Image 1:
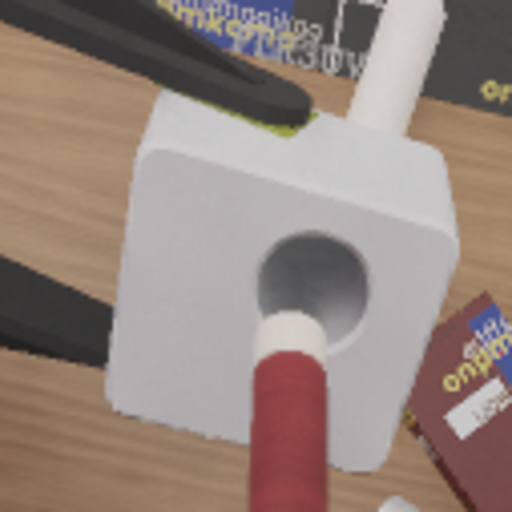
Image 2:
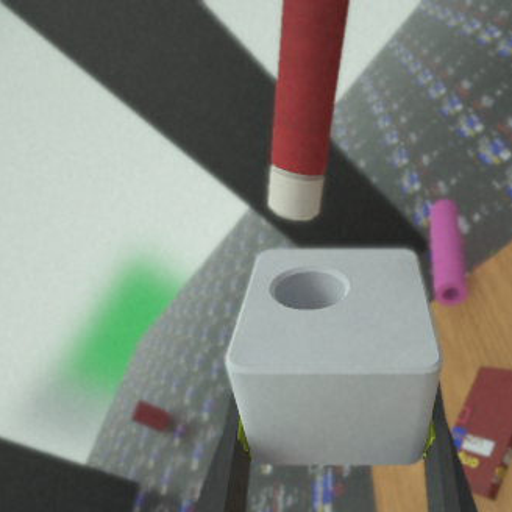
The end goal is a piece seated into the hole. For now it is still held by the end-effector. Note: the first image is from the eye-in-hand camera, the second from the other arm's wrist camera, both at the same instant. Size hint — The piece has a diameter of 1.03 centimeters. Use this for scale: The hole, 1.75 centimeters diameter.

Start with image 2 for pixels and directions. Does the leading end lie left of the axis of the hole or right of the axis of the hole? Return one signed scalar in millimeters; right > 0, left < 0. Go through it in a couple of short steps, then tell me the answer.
Leading end at (293, 212), hole at (309, 286)
Gap along the axis ≈ 19.7 mm
Pushed straight in, it lands at (301, 293)
Its miss has a component of 9.3 px left
Scale that way ≈ 4.16 px/mm
Offset = 9.3 / 4.16 = 2.2 mm
Answer: -2.2
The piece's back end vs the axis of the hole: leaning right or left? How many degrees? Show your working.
Leading end at (293, 212)
20 mm back along its center line: (305, 97)
If it were straight, that would be at (282, 96)
The difference has a component of 23.2 px right
At about 5.81 px/mm, that's 23.2 / 5.81 = 4.0 mm
Its back end leans asin(4.0 / 20) = 12° that way, so its leading end points left
Answer: 12° right
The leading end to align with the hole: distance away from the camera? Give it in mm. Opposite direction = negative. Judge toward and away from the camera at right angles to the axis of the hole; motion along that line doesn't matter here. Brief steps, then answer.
Image 2: leading end at (293, 212), hole at (309, 286)
Image 1: leading end at (290, 339), hole at (312, 296)
Let g be the gap along the axis, d the offset away from image 2's camera, and s the offset to the right in image 2
s ≈ -2.2 mm
In image 2 it looks 15.0 mm out along the axis: 0.85 g + 0.53 d + 0.01 s = 15.0
In image 1 it looks -2.8 mm across the axis (right is positive): 0.99 d - 0.1 s = -2.8
Solving: g = 19.6 mm, d = -3.1 mm
Answer: +3.1
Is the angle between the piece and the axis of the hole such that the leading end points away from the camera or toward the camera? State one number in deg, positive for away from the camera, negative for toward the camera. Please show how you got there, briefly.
If it were straight, the piece would be seen about 67° from end-on
It's seen about 70° from end-on
Its back end leans 70 - 67 = 3° away from the camera, so its leading end points toward the camera
Answer: -3
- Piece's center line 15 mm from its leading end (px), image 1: (289, 412)
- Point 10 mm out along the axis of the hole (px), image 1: (311, 326)
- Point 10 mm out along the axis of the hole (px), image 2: (306, 248)
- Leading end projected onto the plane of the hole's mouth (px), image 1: (294, 279)
